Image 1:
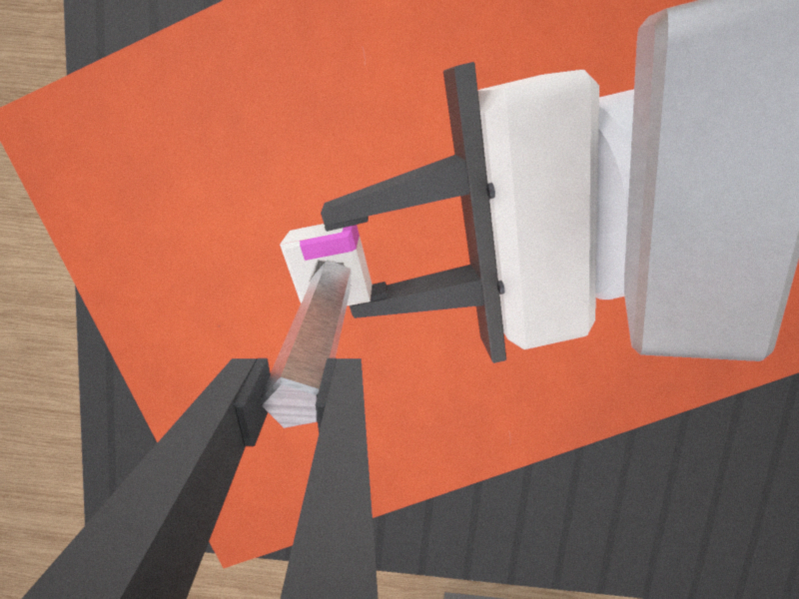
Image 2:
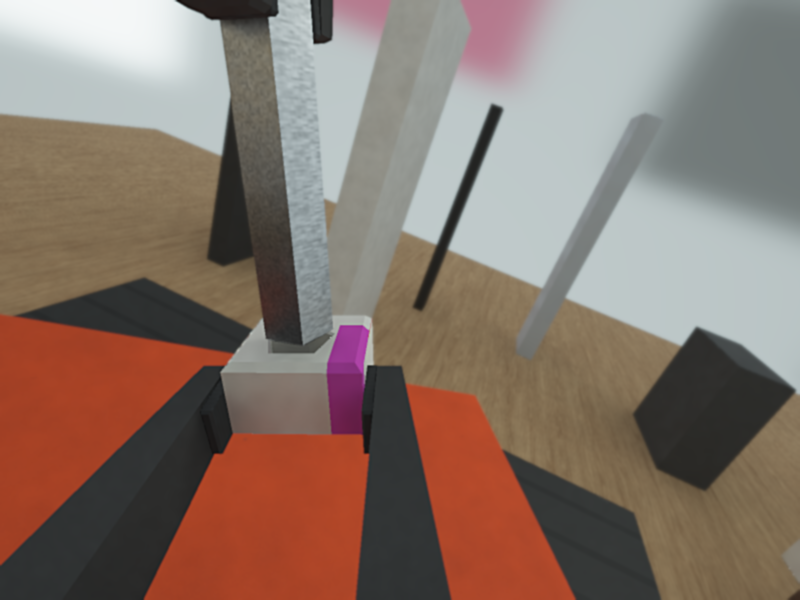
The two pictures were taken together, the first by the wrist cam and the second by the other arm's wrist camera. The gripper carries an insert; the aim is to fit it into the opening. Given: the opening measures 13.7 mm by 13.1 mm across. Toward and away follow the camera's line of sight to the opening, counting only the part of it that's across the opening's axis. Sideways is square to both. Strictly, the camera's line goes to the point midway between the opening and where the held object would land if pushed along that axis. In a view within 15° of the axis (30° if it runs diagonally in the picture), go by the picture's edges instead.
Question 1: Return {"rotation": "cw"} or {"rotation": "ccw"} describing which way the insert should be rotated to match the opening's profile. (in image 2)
{"rotation": "ccw"}
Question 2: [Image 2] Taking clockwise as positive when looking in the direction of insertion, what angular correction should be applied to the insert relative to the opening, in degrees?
-16°
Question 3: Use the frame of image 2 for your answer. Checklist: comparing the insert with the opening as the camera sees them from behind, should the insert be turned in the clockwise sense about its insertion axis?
No
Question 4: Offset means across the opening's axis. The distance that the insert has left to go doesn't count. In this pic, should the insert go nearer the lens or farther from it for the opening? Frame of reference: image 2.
Farther
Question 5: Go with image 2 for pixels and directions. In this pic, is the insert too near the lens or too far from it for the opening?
Too near
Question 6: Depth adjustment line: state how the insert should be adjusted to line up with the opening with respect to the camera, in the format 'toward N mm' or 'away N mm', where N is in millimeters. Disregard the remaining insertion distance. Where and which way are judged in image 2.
away 2.1 mm
